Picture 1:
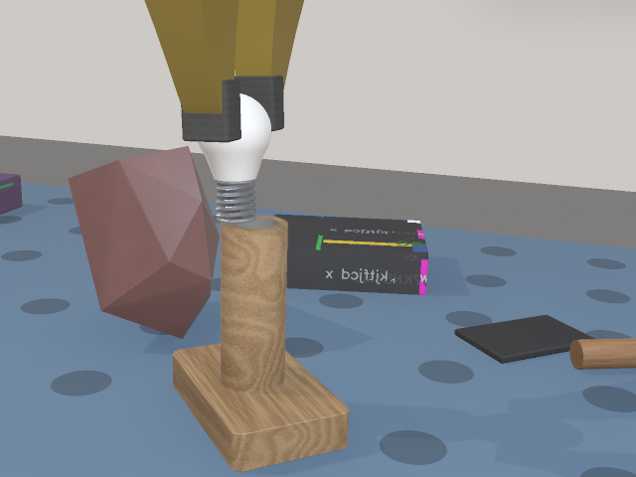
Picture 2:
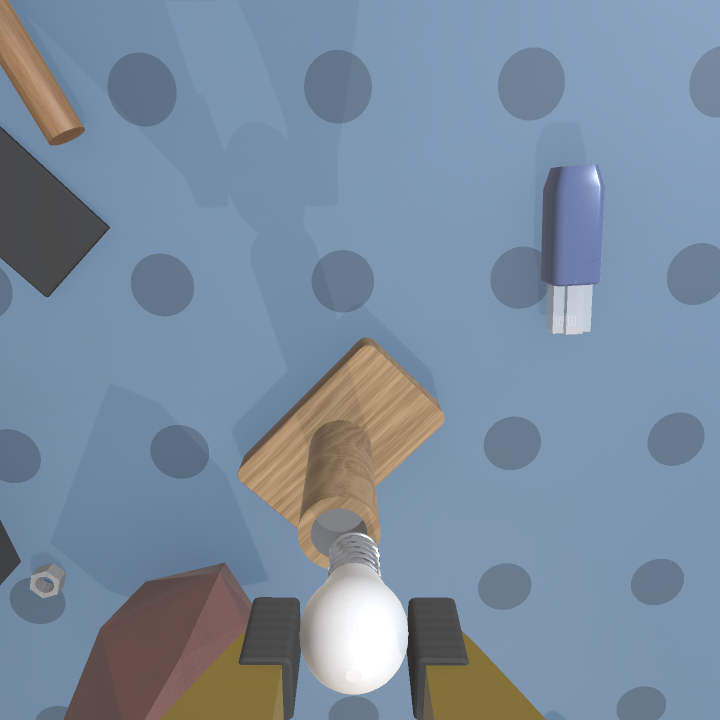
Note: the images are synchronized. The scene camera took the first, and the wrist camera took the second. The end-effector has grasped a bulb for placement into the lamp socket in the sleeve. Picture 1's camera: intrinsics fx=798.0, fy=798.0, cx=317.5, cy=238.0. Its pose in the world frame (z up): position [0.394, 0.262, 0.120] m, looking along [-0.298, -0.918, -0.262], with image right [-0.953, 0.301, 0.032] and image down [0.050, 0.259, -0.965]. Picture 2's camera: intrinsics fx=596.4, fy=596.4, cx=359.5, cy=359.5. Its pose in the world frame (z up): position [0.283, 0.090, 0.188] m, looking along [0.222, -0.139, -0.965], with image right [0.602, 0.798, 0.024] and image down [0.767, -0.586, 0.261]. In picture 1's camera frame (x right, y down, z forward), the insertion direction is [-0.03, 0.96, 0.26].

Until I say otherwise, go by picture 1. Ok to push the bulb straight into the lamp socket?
No. Tilt the bulb's rear end 2.1° to the right and 2.1° toward the viewer, pivoting on its leading end. Move the bulb 5 mm to the right and 2 mm away from the viewer. Then slide it straight in.
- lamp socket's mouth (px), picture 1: x=254, y=222
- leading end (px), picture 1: x=236, y=219
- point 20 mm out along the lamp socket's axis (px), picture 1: x=255, y=154
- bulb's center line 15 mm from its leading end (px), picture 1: x=234, y=167
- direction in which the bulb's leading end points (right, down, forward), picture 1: [0.01, 0.97, 0.23]
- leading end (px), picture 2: x=354, y=552
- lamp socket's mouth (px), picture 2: x=339, y=534
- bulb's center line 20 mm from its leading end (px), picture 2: x=354, y=612
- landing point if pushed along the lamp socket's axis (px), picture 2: x=354, y=549
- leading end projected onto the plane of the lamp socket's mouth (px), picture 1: x=236, y=223

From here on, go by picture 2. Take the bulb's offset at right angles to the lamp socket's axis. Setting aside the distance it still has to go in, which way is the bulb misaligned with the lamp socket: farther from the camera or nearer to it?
Farther
